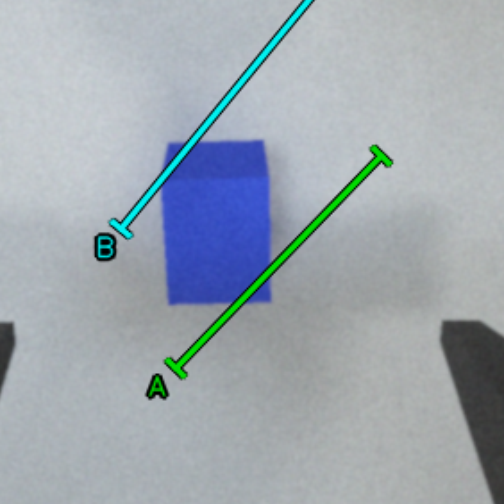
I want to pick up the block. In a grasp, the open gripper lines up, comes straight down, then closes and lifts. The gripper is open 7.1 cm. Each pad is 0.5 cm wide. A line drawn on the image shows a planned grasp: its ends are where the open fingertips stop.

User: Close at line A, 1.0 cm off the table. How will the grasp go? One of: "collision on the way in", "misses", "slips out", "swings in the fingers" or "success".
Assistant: slips out
